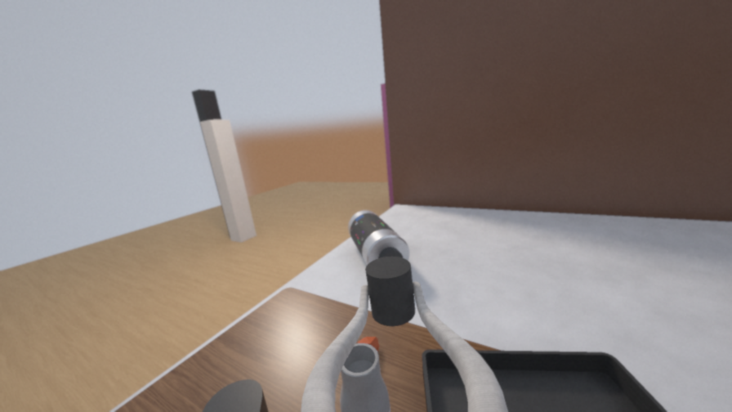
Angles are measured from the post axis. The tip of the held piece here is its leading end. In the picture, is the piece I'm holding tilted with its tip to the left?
No
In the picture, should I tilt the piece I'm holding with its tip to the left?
Yes
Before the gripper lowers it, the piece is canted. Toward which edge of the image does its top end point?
Left
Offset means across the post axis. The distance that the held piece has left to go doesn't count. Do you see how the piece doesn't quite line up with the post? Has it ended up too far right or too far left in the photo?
It's ended up too far right.
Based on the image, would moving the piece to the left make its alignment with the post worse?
No
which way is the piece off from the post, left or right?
right
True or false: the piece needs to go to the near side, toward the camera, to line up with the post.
True
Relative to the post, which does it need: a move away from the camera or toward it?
toward
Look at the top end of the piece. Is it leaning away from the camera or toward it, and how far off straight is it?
Away from the camera, 2 degrees
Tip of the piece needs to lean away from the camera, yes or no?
Yes
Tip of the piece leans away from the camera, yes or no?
No
